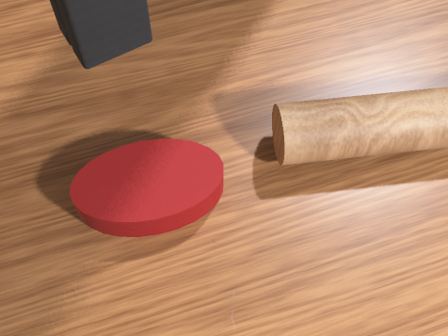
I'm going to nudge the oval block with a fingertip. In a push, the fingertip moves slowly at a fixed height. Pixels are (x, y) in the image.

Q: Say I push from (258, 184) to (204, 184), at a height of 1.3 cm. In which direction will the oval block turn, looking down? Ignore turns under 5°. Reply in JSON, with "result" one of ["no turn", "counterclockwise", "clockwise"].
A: {"result": "no turn"}
